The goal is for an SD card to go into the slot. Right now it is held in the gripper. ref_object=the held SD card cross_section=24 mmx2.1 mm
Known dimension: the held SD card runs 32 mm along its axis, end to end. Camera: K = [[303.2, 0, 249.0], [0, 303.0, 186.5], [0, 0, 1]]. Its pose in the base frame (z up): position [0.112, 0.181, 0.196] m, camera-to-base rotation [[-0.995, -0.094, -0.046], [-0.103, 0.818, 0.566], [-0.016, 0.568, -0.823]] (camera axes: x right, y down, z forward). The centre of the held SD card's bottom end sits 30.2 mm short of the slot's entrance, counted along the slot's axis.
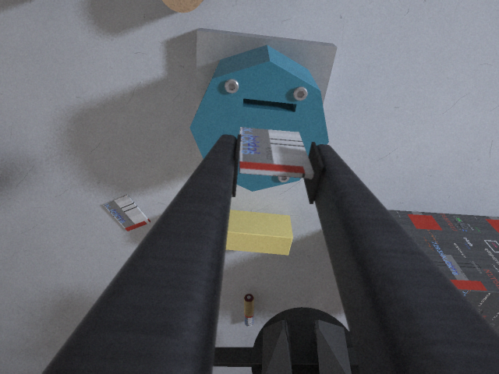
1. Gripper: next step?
Swing the SD card's tail end 2° to the left, pivoting on its leading end. Move the SD card 0.1 cm to the right. Then guide it straight in.
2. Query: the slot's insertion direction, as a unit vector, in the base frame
[0.00, 0.00, -1.00]
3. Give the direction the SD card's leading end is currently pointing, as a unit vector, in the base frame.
[0.04, 0.00, -1.00]
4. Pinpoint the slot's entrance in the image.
(269, 105)
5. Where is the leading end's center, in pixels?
(269, 131)
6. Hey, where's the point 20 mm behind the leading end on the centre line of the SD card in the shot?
(273, 155)
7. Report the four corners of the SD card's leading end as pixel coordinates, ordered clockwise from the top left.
(240, 126), (298, 132), (297, 136), (239, 131)
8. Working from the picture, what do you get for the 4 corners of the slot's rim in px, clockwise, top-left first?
(243, 98), (296, 104), (295, 112), (242, 106)
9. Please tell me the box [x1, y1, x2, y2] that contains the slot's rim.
[242, 98, 296, 112]
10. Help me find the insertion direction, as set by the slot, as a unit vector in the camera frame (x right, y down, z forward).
[0.02, -0.57, 0.82]
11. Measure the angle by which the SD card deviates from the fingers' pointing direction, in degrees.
2°
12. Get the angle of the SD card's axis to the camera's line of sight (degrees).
25°
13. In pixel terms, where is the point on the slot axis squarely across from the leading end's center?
(272, 131)
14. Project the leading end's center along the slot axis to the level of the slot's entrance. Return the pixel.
(267, 106)
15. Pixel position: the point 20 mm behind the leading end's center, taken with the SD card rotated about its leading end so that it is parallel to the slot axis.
(271, 155)
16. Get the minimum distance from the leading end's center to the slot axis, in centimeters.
0.1 cm
